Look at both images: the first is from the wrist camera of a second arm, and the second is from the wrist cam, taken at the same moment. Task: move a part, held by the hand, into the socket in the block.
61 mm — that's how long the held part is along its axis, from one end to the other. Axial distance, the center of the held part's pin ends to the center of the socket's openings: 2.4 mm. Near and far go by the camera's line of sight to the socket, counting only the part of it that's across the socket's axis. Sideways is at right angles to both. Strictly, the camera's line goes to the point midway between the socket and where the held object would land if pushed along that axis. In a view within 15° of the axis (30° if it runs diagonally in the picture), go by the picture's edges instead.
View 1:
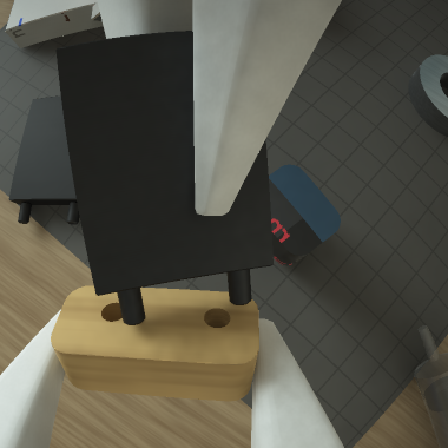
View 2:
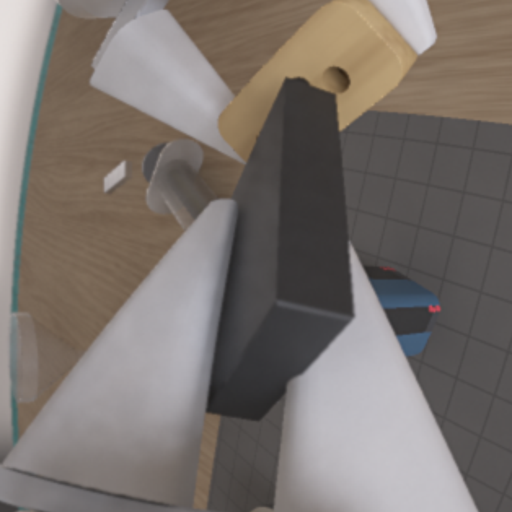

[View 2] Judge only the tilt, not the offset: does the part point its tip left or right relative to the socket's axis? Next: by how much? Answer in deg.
23 degrees left
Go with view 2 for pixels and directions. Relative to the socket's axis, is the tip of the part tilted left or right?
Left
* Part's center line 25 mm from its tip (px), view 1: (174, 203)
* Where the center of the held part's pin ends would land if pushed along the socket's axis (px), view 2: (282, 124)
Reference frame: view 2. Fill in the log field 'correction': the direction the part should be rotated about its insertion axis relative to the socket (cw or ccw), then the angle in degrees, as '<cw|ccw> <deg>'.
cw 17
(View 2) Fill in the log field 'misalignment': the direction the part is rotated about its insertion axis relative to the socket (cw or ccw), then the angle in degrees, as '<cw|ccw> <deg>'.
ccw 17
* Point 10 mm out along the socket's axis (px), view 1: (161, 283)
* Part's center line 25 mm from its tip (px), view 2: (273, 205)
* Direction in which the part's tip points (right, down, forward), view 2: [-0.04, -0.76, 0.65]
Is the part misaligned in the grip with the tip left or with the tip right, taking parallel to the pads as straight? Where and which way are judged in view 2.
Left
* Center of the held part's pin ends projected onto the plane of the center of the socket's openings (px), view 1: (188, 318)
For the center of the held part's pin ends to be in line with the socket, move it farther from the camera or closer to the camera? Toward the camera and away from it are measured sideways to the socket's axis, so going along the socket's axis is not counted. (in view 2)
Closer
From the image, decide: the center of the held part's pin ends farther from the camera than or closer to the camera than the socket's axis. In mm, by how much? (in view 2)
5.9 mm farther
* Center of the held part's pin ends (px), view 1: (188, 311)
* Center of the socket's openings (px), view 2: (299, 112)
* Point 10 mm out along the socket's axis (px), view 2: (280, 131)
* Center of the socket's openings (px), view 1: (164, 314)
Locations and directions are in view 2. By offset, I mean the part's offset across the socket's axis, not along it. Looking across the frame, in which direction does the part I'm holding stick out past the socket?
To the left.
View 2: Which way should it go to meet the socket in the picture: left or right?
Right
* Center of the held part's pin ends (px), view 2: (277, 128)
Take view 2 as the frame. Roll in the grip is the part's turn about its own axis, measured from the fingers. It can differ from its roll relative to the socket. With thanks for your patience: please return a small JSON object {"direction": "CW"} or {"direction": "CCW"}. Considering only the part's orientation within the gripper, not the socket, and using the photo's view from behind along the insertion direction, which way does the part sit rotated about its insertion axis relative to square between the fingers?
{"direction": "CW"}
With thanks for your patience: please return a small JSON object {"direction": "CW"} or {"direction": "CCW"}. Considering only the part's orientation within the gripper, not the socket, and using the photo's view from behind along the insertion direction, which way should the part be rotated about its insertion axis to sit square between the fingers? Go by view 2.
{"direction": "CCW"}
